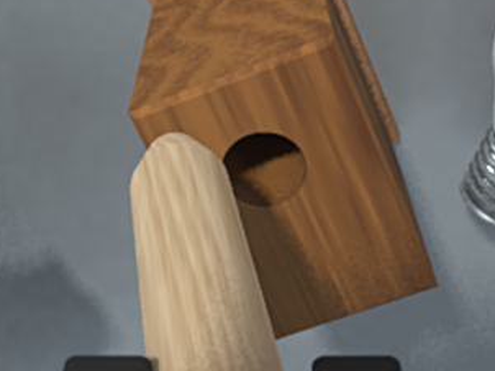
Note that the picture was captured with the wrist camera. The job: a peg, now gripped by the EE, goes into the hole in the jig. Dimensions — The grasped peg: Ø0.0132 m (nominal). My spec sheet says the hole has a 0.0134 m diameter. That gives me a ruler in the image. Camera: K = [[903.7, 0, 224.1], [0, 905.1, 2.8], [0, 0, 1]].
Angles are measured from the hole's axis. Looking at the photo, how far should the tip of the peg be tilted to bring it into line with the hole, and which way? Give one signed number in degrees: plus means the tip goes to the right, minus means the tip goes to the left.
9°

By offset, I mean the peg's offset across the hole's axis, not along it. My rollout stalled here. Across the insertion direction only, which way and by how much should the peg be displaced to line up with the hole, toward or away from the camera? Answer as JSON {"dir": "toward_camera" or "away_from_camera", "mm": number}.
{"dir": "away_from_camera", "mm": 8.0}

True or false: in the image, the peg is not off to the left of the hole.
False

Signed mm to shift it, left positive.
-13.4 mm

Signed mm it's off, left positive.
13.4 mm
